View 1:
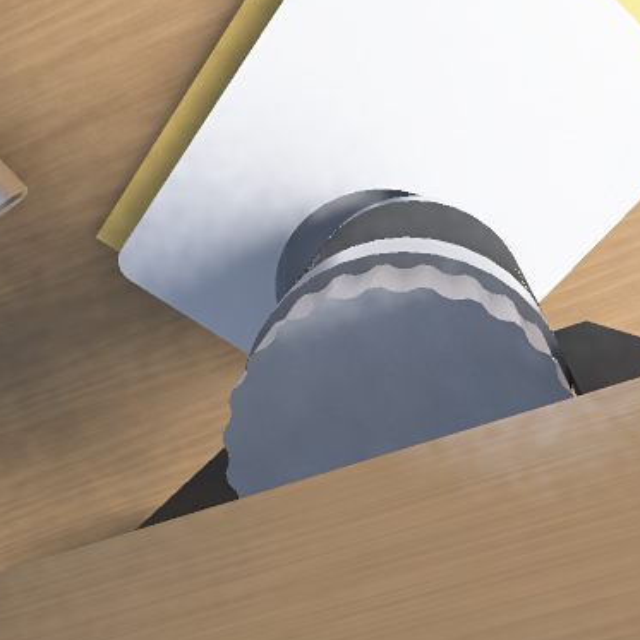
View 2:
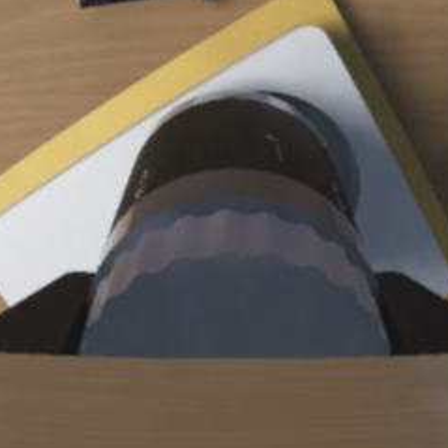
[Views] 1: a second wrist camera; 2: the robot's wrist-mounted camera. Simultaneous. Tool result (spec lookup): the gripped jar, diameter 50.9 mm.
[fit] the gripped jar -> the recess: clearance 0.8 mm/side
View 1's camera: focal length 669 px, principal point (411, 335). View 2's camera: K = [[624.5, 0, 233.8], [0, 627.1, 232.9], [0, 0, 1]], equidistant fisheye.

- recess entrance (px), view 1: (383, 294)
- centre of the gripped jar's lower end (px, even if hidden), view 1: (415, 301)
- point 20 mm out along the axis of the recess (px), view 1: (382, 332)
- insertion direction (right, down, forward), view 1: [-0.03, -0.47, 0.88]
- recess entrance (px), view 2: (261, 191)
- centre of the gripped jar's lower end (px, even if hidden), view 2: (233, 184)
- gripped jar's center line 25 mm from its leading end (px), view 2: (233, 231)
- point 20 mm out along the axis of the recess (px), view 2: (264, 214)
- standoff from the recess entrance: 4 mm
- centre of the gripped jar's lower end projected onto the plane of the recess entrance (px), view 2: (233, 180)
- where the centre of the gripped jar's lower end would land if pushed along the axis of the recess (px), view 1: (415, 294)
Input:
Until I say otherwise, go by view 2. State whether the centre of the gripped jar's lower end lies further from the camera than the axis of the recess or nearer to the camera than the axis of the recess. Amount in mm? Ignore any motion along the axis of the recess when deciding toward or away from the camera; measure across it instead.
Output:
nearer, 3 mm
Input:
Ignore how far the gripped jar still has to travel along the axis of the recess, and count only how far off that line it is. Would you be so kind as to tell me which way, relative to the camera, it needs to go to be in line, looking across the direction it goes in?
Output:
Away from the camera
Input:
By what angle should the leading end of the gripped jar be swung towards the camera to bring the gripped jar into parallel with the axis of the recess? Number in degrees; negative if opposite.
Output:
-9
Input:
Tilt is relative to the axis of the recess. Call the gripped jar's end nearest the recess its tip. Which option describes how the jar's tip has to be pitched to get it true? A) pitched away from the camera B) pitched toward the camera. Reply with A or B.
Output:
A
